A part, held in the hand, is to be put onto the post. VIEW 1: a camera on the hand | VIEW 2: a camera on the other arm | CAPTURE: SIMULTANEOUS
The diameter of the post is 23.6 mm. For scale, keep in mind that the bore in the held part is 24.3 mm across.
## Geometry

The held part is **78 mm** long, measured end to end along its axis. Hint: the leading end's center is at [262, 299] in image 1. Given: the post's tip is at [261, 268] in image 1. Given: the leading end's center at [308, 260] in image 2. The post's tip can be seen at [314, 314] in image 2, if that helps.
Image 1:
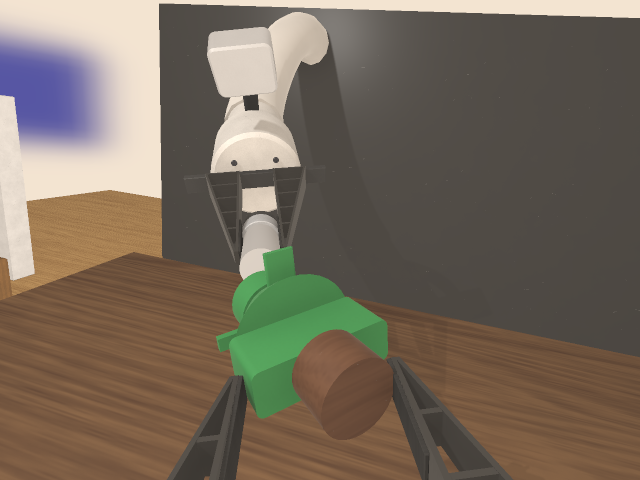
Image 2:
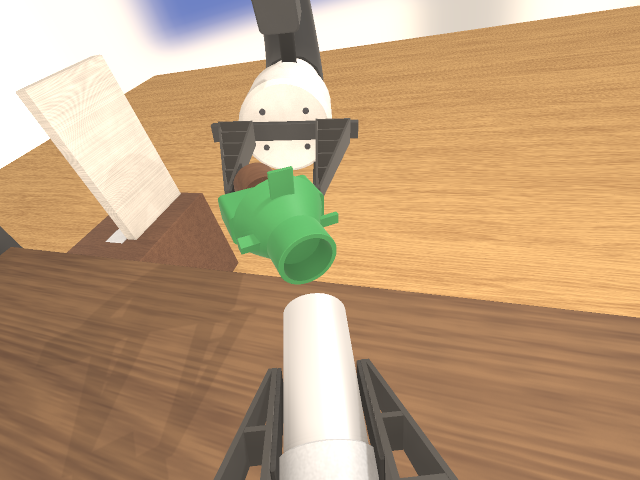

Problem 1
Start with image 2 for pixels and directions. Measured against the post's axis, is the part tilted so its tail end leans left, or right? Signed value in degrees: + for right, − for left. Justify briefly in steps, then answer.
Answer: Leading end at [308, 260]
50 mm back along its center line: [270, 205]
If it were straight, that would be at [303, 200]
The difference has a component of 33.0 px left
At about 1.8 px/mm, that's 33.0 / 1.8 = 18.3 mm
Its tail end leans asin(18.3 / 50) = 21° that way, so its leading end points right
=> -21
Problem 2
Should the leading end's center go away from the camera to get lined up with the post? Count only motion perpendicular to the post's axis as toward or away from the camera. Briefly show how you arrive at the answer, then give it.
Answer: Image 2: leading end at [308, 260], post at [314, 314]
Image 1: leading end at [262, 299], post at [261, 268]
Let g be the gap along the axis, d the offset away from image 2's camera, and s the offset to the right in image 2
s ≈ -0.5 mm
In image 2 it looks 24.2 mm out along the axis: 0.78 g - 0.63 d = 24.2
In image 1 it looks 14.7 mm out along the axis: 0.38 g + 0.92 d + 0.11 s = 14.7
Solving: g = 33.0 mm, d = 2.4 mm
=> No
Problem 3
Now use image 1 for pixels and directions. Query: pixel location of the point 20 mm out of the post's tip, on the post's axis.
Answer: [260, 283]
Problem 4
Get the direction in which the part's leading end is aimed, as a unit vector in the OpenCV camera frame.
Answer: [-0.50, -0.24, 0.83]
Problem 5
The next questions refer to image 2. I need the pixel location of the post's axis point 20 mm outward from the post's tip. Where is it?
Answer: [311, 276]
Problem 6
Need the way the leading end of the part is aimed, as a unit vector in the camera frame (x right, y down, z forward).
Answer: [0.44, 0.56, -0.70]
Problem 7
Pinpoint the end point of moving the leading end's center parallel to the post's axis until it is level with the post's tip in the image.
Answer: [313, 318]
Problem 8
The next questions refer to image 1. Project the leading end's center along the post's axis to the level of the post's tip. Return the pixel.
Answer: [262, 272]
